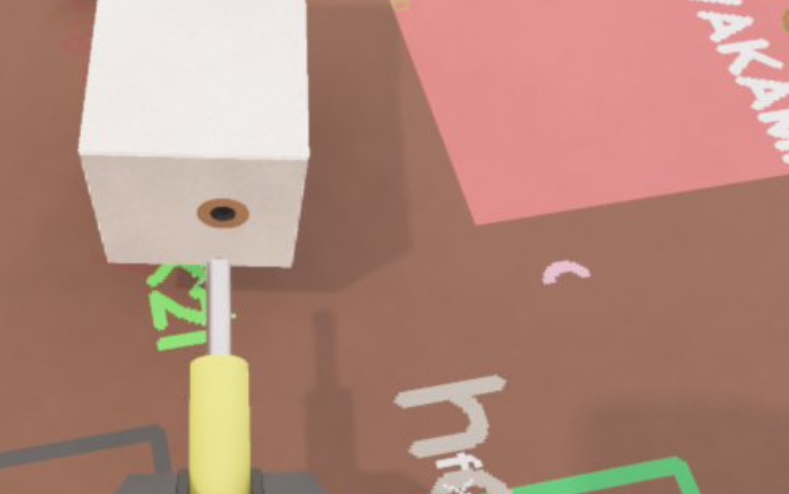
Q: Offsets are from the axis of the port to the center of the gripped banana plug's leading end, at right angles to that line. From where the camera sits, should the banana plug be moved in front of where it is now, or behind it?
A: behind
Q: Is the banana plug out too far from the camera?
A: No
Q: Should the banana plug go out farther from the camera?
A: Yes
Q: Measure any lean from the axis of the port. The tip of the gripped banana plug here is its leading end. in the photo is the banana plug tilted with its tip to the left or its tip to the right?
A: left
